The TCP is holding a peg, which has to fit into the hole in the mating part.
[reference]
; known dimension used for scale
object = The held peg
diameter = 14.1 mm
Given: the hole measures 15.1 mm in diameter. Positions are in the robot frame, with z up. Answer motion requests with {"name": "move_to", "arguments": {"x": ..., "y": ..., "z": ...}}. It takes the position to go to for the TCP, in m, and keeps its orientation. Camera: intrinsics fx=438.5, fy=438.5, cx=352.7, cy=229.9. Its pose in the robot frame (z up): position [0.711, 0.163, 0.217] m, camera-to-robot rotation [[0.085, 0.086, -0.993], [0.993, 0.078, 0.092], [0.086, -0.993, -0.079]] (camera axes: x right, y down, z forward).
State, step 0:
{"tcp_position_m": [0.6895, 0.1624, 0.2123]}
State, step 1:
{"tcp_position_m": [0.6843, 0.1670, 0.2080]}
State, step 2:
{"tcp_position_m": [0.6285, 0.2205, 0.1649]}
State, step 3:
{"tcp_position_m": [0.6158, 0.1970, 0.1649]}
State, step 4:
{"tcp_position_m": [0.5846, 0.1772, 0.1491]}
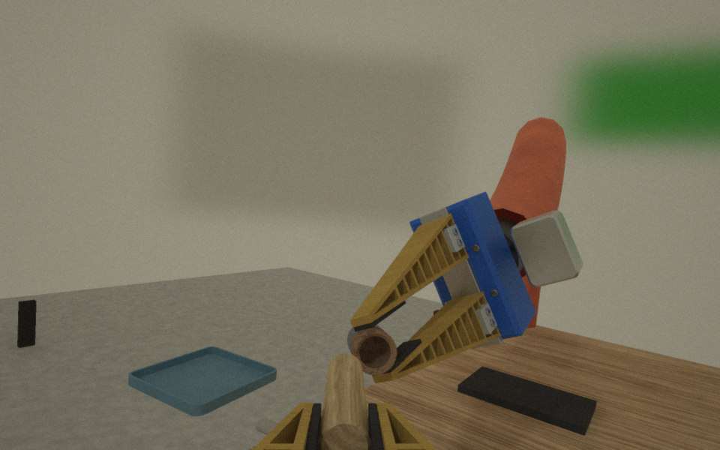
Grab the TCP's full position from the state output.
[0.5846, 0.1772, 0.1491]
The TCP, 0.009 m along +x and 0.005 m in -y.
{"name": "move_to", "arguments": {"x": 0.5936, "y": 0.1722, "z": 0.1491}}
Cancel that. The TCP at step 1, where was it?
[0.6843, 0.1670, 0.2080]
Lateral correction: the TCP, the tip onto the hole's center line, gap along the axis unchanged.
{"name": "move_to", "arguments": {"x": 0.5842, "y": 0.1936, "z": 0.1515}}
